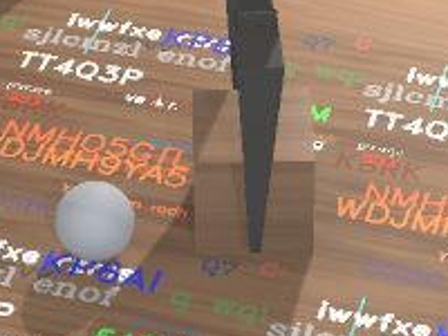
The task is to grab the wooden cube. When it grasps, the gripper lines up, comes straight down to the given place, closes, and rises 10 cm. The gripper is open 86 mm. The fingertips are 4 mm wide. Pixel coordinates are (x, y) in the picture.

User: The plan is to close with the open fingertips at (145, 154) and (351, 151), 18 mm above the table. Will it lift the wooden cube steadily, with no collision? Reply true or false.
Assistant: true
